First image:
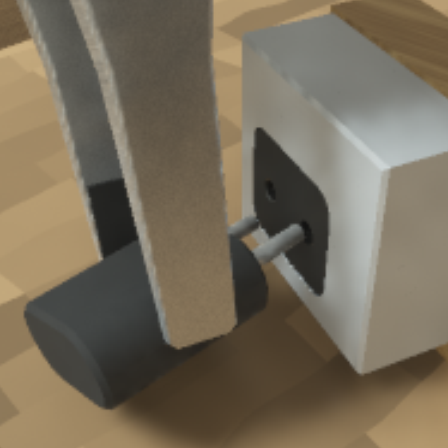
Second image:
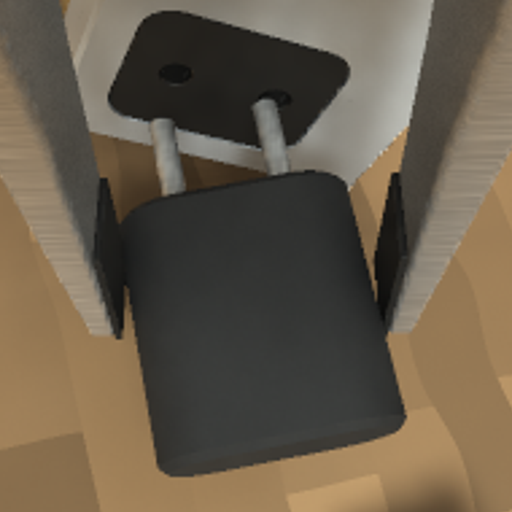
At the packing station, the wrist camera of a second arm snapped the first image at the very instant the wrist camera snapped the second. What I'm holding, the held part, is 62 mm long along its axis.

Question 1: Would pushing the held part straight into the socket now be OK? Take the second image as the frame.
No. Tilt the held part's back end 12 deg to the left and 9 deg toward the viewer, pivoting on its leading end. Twist it 23 deg clockwise, as seen from its back end. Shift the held part 2.5 mm to the right and 3.9 mm toward the viewer. Then push it straight in.
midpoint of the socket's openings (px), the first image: (287, 210)
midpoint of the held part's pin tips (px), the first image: (276, 226)
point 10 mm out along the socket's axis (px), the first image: (250, 221)
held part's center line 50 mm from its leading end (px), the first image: (108, 328)
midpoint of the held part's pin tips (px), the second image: (212, 112)
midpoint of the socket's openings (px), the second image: (226, 88)
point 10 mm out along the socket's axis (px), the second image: (225, 133)
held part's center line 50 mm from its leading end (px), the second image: (268, 378)
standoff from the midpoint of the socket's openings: 2.4 mm
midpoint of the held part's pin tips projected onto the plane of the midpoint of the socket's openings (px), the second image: (212, 101)
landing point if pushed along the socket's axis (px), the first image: (285, 223)

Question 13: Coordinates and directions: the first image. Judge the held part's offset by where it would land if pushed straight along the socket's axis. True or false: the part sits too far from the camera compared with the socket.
True

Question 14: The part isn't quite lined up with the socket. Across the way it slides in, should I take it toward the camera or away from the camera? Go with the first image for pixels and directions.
toward

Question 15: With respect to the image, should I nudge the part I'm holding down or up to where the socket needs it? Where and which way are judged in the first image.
up

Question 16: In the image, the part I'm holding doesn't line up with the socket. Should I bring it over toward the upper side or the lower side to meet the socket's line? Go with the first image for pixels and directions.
upper
